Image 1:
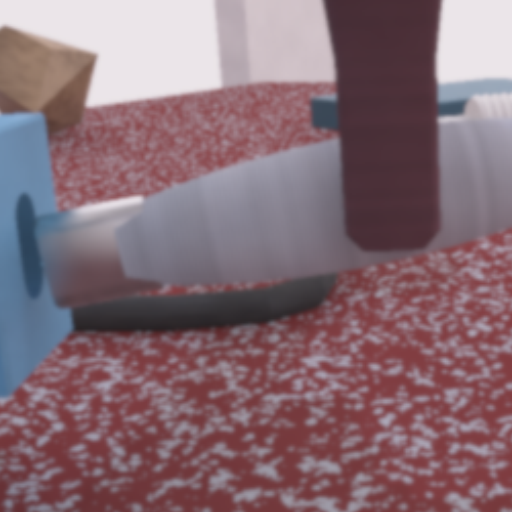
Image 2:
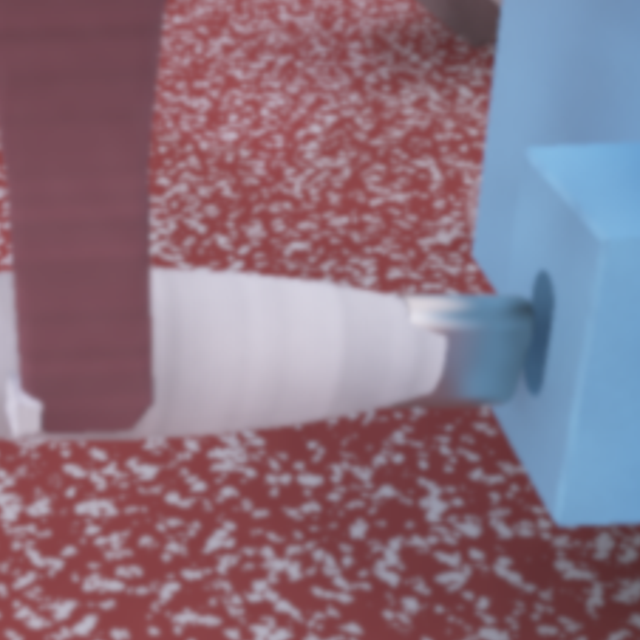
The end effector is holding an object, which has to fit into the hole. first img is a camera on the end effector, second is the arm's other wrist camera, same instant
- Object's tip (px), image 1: [47, 263]
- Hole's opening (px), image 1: [29, 246]
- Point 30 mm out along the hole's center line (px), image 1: [343, 233]
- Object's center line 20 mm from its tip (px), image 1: [254, 222]
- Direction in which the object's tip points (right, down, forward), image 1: [-0.97, 0.20, -0.13]
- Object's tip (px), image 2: [512, 350]
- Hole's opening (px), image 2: [538, 333]
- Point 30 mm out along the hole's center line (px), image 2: [147, 351]
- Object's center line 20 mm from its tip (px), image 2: [267, 353]
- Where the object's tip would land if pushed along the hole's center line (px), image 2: [533, 349]
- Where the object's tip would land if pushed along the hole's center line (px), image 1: [30, 264]

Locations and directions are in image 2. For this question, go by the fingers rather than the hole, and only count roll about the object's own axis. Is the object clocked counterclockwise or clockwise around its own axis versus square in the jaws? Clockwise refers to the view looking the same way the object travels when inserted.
Clockwise

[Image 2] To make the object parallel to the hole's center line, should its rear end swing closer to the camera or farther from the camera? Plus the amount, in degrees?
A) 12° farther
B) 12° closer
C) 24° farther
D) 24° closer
A

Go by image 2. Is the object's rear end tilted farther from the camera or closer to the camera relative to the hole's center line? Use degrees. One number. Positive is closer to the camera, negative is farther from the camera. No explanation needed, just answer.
12

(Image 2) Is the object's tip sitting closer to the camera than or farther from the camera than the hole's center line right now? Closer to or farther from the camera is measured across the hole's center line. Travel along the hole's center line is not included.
Farther

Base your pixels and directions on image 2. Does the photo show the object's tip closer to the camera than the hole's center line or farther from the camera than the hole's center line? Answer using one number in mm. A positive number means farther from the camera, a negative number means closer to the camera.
1.2

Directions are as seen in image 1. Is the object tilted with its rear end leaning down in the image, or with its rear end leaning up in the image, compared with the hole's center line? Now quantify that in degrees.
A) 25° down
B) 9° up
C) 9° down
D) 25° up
B

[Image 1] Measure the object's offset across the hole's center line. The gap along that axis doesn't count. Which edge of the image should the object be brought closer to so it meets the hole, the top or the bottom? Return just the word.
top

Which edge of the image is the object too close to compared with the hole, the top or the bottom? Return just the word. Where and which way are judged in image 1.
bottom
